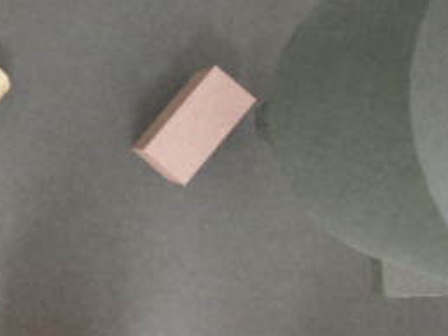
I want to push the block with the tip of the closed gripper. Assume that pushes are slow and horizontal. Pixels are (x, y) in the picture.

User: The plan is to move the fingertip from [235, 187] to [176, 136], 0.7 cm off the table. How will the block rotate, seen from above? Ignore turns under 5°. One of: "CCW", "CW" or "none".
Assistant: CW
